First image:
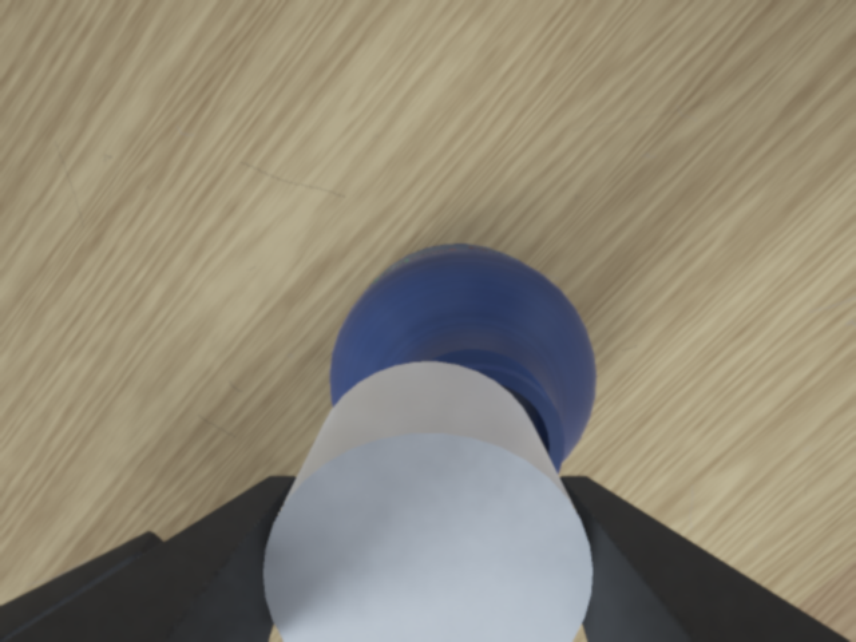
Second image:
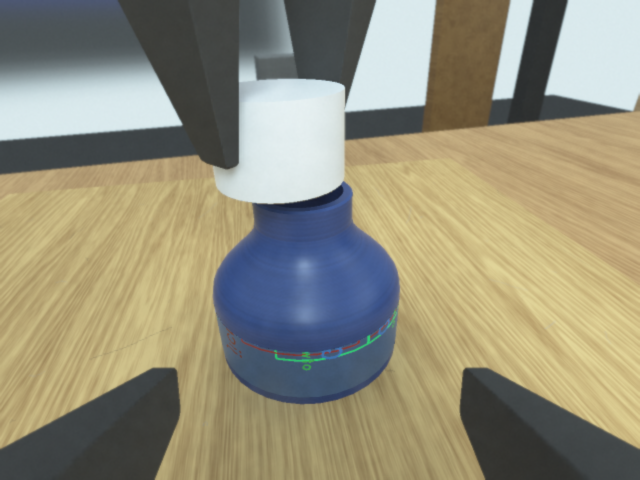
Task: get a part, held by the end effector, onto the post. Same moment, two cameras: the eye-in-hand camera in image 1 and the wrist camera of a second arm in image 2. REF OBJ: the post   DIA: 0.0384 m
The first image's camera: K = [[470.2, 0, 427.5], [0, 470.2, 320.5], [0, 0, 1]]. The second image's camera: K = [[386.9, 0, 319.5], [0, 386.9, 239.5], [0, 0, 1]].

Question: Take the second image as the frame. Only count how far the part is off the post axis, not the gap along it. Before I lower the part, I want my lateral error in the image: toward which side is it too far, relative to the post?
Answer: The left.
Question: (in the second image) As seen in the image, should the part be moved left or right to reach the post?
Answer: Right
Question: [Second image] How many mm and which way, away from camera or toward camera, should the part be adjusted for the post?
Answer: 7.1 mm away from the camera.
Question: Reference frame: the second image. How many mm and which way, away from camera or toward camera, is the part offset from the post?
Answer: 7.1 mm toward the camera.
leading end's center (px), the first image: (427, 469)
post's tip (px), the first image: (475, 450)
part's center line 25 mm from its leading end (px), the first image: (427, 560)
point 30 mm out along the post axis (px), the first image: (495, 548)
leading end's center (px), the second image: (280, 177)
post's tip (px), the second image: (301, 190)
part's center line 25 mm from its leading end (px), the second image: (274, 103)
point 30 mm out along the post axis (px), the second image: (297, 108)
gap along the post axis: 8.1 mm
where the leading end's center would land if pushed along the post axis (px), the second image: (282, 199)
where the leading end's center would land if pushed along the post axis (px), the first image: (427, 449)
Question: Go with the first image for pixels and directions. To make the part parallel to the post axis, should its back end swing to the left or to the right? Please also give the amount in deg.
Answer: 0°
